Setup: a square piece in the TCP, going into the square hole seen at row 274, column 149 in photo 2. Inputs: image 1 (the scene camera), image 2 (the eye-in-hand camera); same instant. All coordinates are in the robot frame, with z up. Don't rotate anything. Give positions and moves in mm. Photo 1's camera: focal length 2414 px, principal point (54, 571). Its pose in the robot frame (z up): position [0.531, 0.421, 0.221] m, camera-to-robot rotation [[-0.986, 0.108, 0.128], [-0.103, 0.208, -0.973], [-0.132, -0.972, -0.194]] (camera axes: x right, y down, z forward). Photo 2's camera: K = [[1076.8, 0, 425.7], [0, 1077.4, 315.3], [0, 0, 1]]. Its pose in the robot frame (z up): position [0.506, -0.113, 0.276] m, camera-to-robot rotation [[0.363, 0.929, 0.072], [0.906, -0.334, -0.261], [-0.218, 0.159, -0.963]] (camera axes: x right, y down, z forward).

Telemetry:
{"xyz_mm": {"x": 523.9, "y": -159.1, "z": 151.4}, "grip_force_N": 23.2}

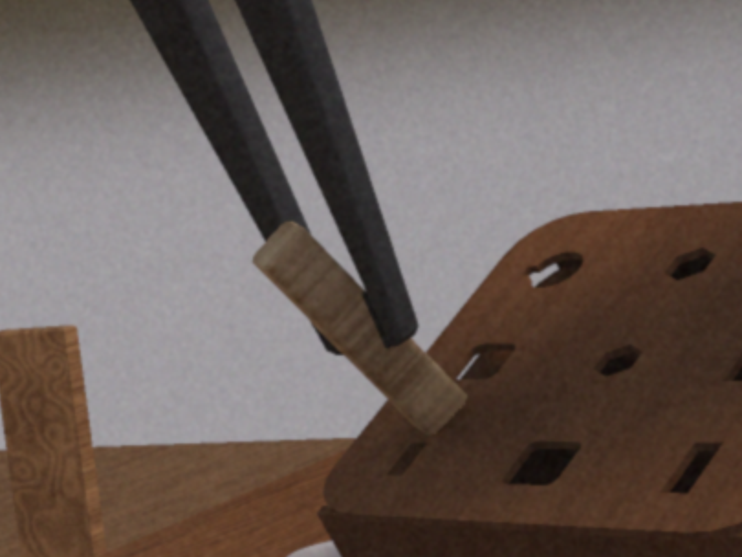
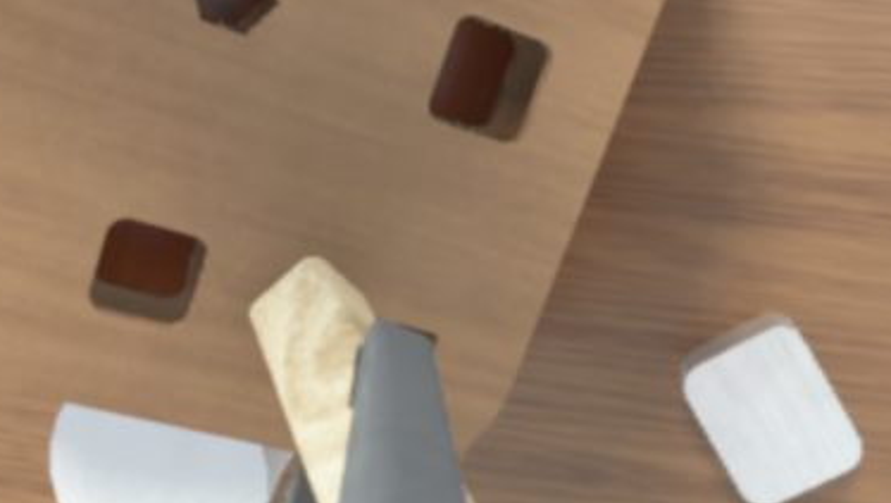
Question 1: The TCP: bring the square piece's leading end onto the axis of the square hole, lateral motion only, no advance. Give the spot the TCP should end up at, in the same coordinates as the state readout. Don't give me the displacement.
{"x": 512.5, "y": -174.8, "z": 162.2}
